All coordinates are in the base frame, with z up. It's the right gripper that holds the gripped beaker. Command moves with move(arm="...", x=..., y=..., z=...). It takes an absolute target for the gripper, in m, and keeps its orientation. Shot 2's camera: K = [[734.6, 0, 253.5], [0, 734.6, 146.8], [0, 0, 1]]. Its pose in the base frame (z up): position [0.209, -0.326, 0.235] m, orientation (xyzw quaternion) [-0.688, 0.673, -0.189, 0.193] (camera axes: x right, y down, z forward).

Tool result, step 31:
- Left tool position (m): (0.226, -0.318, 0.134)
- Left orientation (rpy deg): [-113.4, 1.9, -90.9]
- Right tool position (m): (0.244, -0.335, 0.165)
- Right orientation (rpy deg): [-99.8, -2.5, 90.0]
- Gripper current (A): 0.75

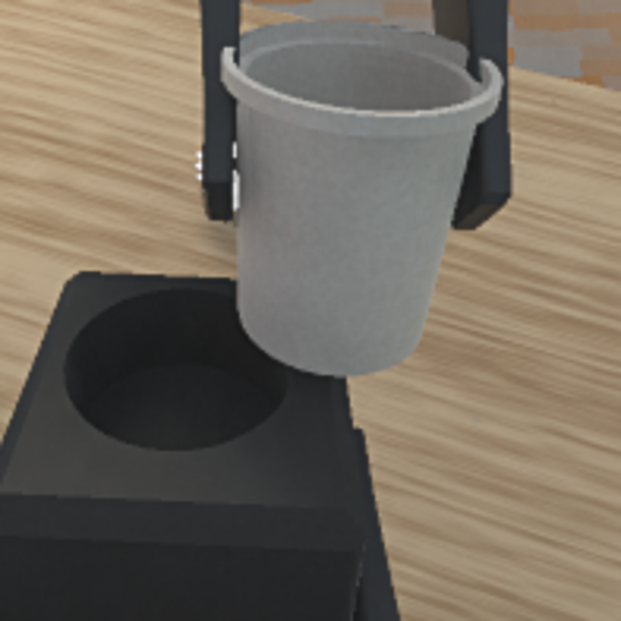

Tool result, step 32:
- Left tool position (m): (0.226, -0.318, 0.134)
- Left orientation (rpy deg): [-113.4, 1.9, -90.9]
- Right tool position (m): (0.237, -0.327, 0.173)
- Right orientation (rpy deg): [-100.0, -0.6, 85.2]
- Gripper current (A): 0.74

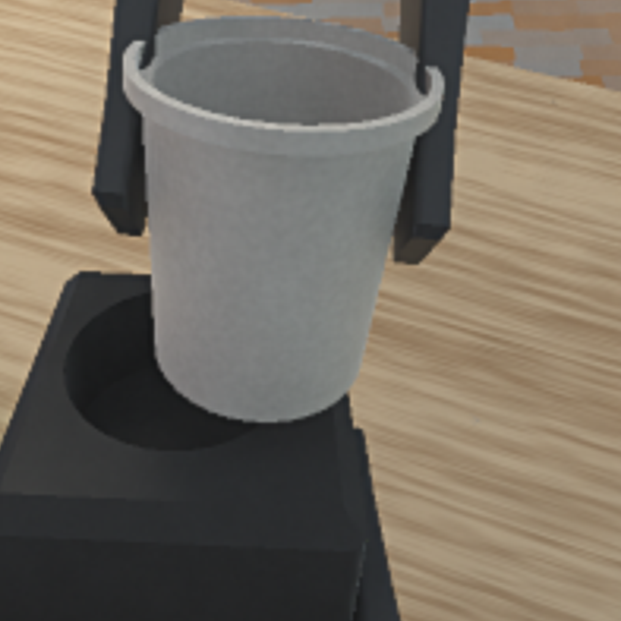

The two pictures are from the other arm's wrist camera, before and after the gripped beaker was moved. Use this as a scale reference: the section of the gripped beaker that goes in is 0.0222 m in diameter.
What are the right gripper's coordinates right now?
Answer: (0.237, -0.327, 0.173)

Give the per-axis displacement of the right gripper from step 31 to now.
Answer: (-0.007, 0.008, 0.008)
